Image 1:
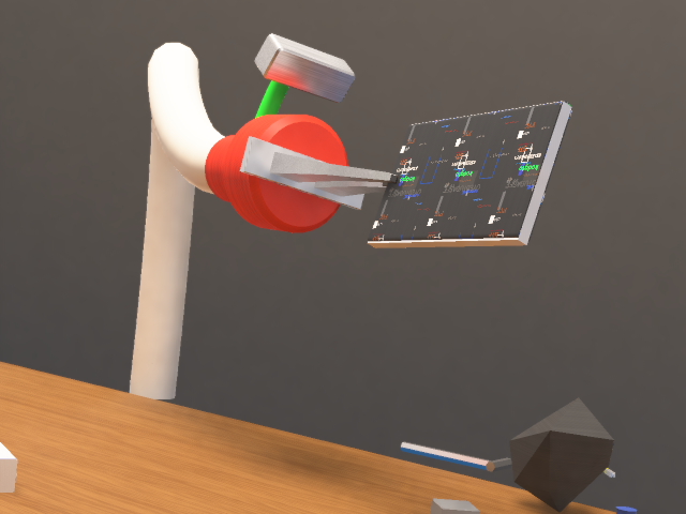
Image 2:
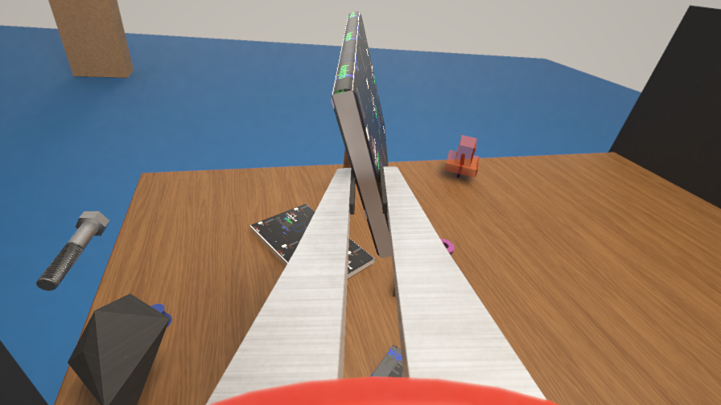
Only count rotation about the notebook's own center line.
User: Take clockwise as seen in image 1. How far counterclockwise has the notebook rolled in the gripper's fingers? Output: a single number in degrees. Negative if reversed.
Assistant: -11

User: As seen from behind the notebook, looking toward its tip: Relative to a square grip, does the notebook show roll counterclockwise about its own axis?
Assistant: yes

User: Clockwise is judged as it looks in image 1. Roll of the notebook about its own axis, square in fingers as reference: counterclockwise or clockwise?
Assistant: clockwise

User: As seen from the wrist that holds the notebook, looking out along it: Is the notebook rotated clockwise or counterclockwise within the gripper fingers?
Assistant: counterclockwise

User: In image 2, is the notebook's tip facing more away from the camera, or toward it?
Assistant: away
